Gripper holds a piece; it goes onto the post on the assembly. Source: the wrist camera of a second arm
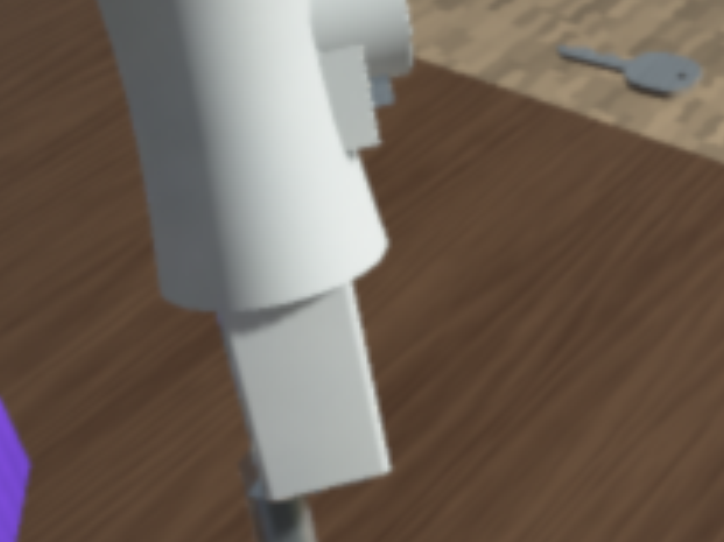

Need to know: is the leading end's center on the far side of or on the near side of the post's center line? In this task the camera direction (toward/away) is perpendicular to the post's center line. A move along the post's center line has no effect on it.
near side
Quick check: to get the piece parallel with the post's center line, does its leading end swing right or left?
left
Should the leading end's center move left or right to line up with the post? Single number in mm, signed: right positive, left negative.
-5
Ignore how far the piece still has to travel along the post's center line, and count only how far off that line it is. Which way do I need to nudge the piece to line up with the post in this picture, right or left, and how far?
Left, 5 mm
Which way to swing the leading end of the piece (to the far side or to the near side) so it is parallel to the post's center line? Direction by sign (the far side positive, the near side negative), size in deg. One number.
-8.0
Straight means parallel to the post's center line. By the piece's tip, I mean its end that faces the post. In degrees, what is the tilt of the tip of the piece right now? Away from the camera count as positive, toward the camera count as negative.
+8.0°
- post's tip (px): (267, 459)
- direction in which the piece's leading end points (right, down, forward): [0.18, 0.86, 0.47]
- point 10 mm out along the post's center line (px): (249, 370)
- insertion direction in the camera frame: [0.16, 0.93, 0.34]
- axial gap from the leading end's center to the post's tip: 2 mm
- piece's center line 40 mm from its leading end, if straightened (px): (240, 48)
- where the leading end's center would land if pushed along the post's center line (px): (318, 459)
